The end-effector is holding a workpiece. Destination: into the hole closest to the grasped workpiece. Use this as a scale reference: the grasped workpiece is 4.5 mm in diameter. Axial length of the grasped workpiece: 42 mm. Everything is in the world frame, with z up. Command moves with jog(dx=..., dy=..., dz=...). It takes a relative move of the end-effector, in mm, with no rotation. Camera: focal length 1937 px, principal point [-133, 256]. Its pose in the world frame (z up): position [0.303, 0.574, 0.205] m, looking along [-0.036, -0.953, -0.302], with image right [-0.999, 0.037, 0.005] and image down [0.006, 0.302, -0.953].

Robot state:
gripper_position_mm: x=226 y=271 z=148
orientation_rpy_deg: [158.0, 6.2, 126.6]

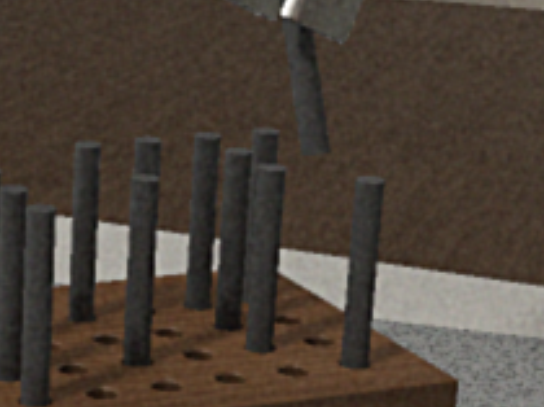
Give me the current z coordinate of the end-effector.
148
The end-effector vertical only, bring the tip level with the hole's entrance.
jog(dx=0, dy=0, dz=-36)
